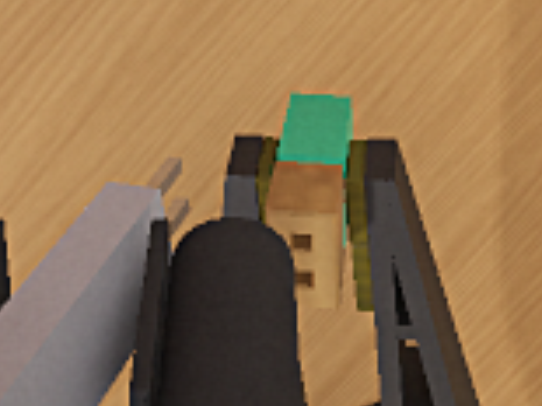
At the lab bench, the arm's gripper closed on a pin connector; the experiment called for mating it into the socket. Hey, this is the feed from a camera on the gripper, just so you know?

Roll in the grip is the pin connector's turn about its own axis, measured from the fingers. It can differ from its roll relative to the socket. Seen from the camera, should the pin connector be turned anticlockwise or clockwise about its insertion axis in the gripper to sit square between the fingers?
Clockwise

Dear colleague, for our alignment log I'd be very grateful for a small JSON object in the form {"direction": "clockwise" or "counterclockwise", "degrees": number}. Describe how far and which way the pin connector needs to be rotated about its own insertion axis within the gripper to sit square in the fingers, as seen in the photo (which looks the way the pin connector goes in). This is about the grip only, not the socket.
{"direction": "clockwise", "degrees": 9}

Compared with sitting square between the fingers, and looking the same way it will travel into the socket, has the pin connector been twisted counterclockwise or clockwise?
counterclockwise

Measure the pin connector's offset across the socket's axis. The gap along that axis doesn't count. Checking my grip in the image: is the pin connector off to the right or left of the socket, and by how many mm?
Left, 15.2 mm

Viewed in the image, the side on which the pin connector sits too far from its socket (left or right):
Left

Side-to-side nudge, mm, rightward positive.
15.2 mm

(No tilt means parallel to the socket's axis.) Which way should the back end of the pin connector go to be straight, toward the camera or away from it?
Toward the camera, by 3°.

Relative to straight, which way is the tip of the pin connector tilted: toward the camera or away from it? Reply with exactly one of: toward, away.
toward

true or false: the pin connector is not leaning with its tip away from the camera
true

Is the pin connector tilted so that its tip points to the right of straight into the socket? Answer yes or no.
yes

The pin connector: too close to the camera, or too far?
Too close

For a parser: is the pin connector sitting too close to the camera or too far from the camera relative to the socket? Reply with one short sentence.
It is too close to the camera.
